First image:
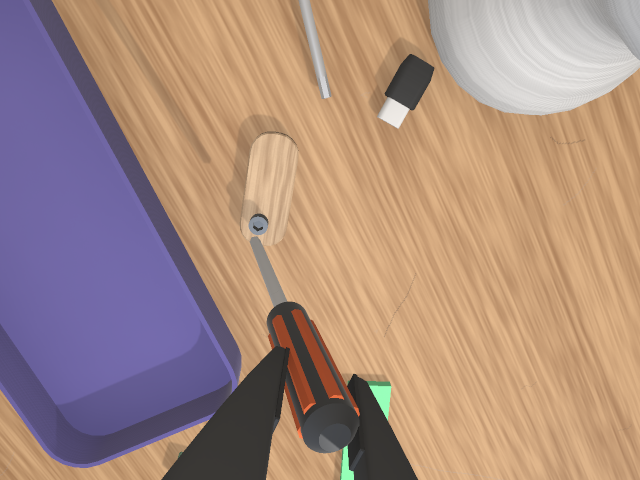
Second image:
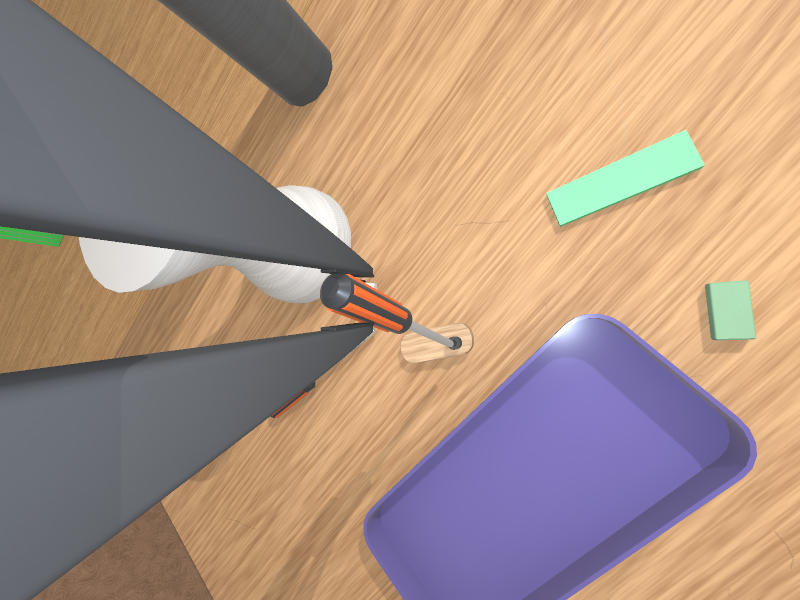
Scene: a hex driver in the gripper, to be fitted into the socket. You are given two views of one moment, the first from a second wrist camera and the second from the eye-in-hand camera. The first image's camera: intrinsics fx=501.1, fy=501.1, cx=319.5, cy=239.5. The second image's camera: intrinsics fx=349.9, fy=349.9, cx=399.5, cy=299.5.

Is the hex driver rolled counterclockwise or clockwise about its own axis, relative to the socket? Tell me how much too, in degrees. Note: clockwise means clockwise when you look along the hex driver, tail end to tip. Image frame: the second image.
14 deg clockwise
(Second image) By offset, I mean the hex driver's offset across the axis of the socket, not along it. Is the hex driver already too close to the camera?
Yes
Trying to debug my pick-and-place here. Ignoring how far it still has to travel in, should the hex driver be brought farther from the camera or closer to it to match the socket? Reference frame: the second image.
Farther
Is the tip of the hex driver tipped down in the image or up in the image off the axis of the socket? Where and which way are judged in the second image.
Down
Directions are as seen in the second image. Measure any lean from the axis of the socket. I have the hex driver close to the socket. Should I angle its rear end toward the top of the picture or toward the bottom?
Bottom
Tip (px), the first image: (254, 240)
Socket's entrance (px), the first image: (258, 226)
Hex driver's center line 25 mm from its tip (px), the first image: (262, 259)
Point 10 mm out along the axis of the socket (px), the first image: (256, 231)
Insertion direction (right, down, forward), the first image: [-0.05, -0.28, 0.96]
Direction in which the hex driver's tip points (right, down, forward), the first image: [-0.25, -0.31, 0.92]
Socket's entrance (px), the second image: (453, 343)
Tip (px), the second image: (450, 344)
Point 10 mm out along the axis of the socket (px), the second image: (449, 344)
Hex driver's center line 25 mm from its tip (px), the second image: (438, 338)
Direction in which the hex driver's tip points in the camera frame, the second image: [0.43, 0.25, 0.87]
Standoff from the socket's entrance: 16.9 mm
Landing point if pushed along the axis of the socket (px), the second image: (457, 342)
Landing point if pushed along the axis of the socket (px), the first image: (257, 231)
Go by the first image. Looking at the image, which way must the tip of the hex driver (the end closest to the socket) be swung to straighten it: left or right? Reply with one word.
right
